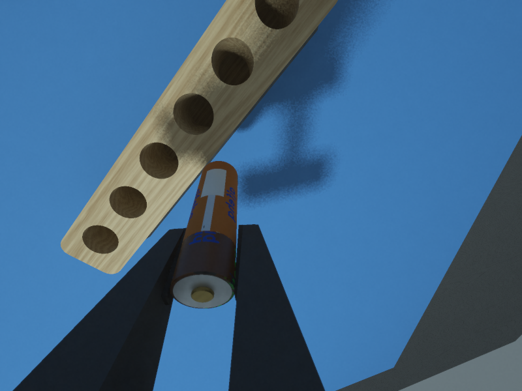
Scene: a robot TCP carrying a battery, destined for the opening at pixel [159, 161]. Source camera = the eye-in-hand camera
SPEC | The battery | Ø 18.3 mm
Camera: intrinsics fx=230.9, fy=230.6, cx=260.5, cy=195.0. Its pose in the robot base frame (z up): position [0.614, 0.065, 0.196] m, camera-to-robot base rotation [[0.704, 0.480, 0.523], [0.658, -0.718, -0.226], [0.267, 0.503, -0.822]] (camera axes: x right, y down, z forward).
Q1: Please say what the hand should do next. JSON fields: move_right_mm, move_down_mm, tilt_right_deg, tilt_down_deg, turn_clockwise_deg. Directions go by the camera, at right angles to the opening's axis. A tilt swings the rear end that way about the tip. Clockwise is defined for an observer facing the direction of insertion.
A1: {"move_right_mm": -30.2, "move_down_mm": -7.8, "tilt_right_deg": 1, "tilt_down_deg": -13, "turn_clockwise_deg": 0}
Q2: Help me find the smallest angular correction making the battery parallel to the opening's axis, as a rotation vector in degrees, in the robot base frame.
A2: [-10, -8, -3]
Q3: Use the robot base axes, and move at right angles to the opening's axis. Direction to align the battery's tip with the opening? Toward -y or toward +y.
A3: -y
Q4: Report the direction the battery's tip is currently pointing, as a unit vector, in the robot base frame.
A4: [0.10, 0.18, -0.98]
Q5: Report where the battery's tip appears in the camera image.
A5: [219, 176]
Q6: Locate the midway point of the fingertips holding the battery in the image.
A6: [214, 229]
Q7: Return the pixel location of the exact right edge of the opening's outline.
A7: [178, 160]
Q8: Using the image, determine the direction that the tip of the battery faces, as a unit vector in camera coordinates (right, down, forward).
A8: [-0.07, -0.58, 0.81]
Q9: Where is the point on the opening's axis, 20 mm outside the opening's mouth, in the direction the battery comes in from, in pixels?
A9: [144, 172]
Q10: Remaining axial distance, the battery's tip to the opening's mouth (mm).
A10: 4 mm
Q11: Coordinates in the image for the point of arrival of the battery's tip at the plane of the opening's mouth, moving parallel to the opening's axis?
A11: [220, 174]
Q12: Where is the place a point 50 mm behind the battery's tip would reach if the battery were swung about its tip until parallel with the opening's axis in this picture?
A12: [208, 223]
